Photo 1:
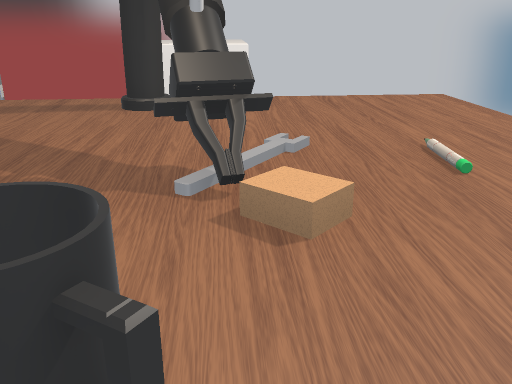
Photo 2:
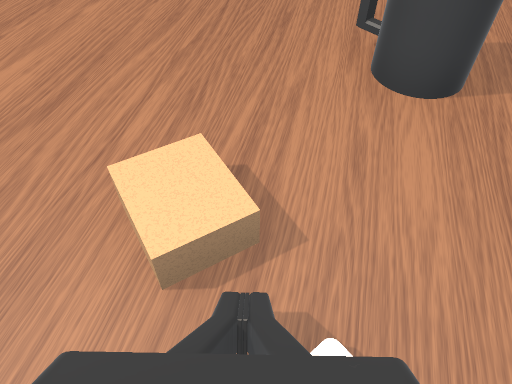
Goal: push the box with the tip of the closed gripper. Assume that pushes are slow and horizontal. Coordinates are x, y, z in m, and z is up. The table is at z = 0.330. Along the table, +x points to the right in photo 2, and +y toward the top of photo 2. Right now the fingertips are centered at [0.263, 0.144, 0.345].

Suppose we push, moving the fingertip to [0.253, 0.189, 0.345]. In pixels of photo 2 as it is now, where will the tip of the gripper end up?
[228, 226]

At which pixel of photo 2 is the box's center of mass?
[183, 204]

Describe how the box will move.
It slides, and turns counterclockwise by about 10° (seen from above).

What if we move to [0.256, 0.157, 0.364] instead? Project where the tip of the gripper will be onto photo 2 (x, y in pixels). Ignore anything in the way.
[228, 261]

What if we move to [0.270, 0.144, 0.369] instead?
[262, 282]
